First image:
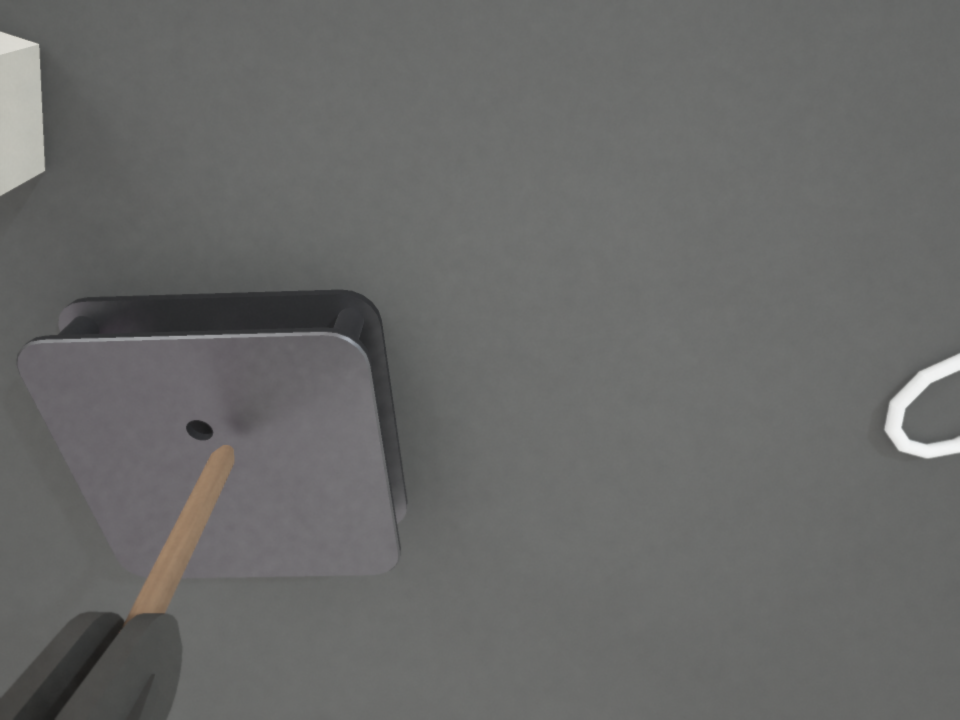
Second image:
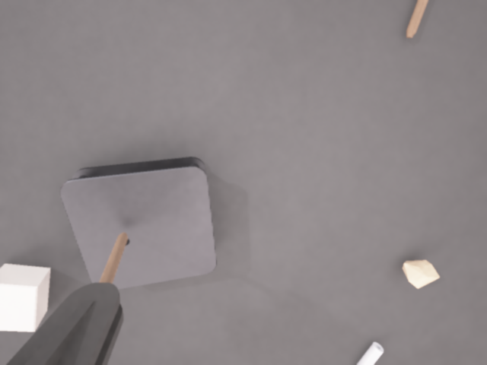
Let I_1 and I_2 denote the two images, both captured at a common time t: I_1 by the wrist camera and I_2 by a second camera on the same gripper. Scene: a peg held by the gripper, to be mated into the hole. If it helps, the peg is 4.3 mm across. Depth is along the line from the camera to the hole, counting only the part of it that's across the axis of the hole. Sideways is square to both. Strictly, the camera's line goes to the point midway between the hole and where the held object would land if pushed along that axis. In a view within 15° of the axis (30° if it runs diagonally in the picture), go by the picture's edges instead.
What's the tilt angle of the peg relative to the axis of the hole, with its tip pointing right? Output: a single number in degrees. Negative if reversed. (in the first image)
0
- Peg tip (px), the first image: (227, 449)
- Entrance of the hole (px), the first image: (199, 430)
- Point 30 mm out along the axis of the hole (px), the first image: (125, 560)
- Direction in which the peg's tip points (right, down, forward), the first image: [0.01, -0.56, 0.83]
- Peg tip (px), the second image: (124, 234)
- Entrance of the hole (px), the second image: (124, 241)
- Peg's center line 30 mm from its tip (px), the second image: (106, 281)
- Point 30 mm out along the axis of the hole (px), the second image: (107, 287)
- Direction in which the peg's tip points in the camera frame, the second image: [-0.19, -0.38, 0.90]
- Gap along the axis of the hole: 3.5 mm
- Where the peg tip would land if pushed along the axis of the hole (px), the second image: (125, 230)
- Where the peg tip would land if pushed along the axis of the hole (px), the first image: (233, 437)
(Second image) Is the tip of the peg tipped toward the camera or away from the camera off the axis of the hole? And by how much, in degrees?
0 deg
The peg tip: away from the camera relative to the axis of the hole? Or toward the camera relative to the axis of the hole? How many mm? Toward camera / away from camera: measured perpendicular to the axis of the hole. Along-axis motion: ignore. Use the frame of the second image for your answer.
Toward, 6.1 mm
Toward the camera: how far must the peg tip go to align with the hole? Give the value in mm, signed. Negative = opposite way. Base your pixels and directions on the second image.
-6.1
